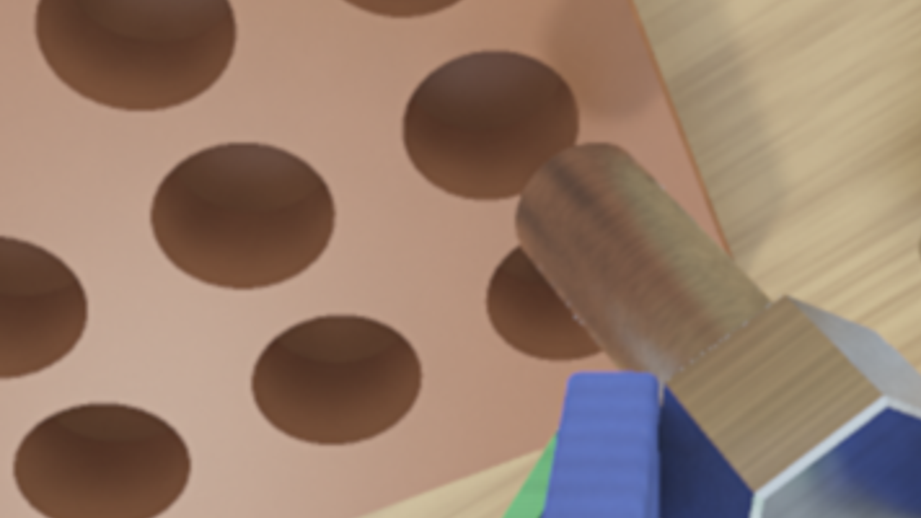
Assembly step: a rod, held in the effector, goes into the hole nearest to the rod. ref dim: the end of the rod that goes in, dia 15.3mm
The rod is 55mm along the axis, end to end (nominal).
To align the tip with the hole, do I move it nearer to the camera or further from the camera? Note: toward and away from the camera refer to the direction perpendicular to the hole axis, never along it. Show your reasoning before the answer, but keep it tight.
Tip at (574, 197), hole at (491, 127)
Gap along the axis ≈ 10.6 mm
Pushed straight in, it lands at (565, 146)
Its miss has a component of 30.1 px further from the camera
Scale that way ≈ 7.58 px/mm
Offset = 30.1 / 7.58 = 4.0 mm
=> Nearer

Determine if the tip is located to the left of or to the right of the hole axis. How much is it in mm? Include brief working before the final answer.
Tip at (574, 197), hole at (491, 127)
Gap along the axis ≈ 10.6 mm
Pushed straight in, it lands at (565, 146)
Its miss has a component of 69.6 px to the right
Scale that way ≈ 9.02 px/mm
Offset = 69.6 / 9.02 = 7.7 mm
=> 7.7 mm right

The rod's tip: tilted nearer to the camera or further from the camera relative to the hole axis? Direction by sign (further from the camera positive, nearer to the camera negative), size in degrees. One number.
-2

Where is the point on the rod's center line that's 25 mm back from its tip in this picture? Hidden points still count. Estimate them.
(685, 325)

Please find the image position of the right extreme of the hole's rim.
(579, 113)

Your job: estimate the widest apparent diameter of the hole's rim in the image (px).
178

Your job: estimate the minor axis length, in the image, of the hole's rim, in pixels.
149

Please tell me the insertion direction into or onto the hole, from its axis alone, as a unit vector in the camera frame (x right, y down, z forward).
[-0.21, -0.46, 0.87]

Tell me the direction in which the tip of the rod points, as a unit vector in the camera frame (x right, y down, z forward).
[-0.52, -0.40, 0.75]

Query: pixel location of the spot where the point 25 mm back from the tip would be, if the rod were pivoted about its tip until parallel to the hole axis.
(601, 344)
